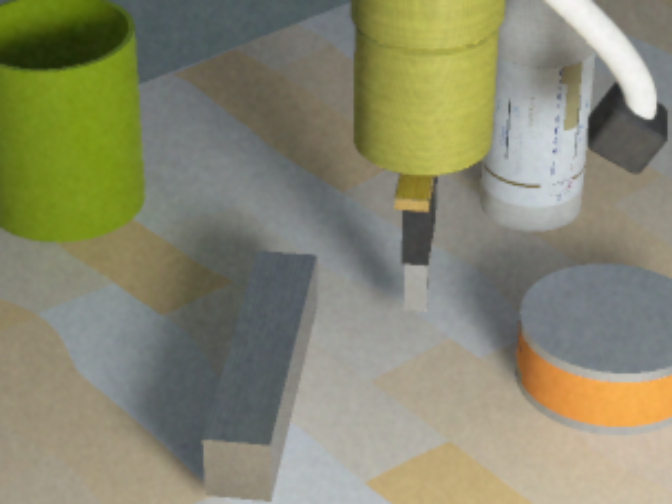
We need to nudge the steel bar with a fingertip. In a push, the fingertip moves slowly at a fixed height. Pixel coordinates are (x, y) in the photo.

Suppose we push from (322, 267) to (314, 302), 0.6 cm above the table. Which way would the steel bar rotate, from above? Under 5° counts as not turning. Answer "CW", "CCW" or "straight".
straight
